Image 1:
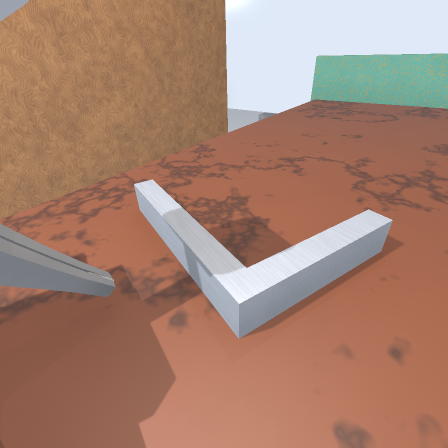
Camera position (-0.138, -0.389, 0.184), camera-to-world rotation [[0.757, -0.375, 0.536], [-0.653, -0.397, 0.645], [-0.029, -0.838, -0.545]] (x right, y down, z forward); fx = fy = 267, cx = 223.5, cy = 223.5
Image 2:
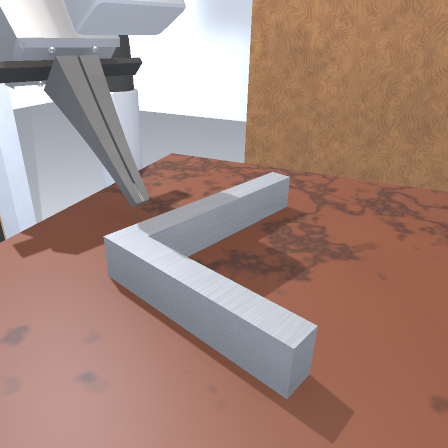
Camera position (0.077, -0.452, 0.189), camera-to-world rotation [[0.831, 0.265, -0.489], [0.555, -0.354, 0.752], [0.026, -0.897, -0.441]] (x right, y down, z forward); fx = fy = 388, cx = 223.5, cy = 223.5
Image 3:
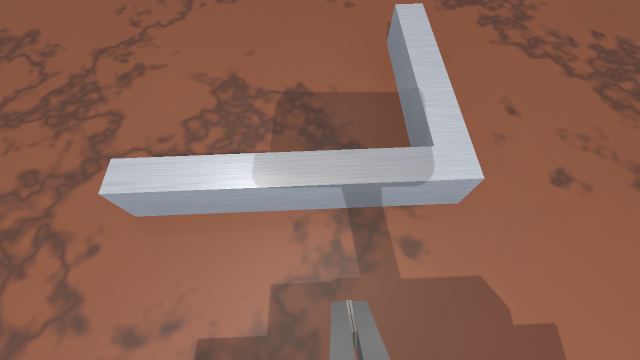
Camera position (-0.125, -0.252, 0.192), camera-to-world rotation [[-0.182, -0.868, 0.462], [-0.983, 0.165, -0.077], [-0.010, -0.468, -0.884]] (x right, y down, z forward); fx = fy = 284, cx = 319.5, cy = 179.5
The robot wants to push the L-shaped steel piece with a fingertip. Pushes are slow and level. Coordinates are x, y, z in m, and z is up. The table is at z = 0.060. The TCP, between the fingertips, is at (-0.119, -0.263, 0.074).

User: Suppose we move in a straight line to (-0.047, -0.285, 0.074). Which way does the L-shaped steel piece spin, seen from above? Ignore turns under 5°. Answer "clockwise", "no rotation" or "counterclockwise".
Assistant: no rotation
